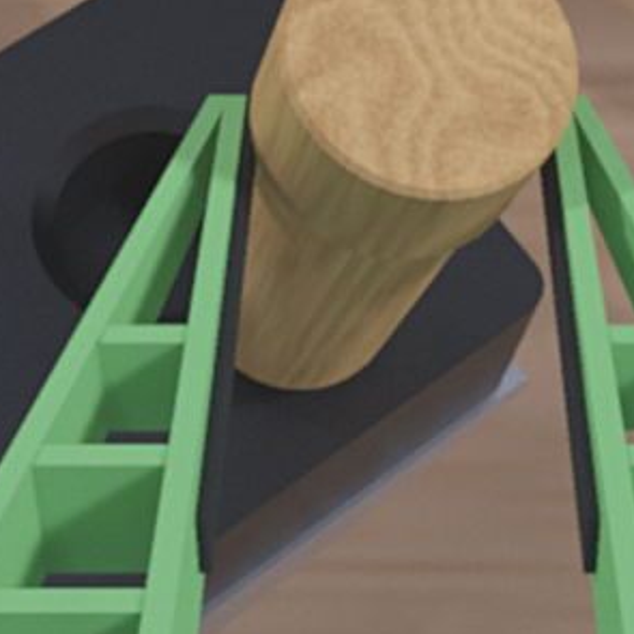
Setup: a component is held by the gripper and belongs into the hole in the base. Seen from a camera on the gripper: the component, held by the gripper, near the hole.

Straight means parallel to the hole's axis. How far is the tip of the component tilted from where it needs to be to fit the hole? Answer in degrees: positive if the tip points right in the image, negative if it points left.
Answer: -8°
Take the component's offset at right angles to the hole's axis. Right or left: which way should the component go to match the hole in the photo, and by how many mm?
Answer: Left, 13.8 mm
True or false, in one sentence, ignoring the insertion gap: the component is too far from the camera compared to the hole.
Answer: False, it is not too far from the camera.
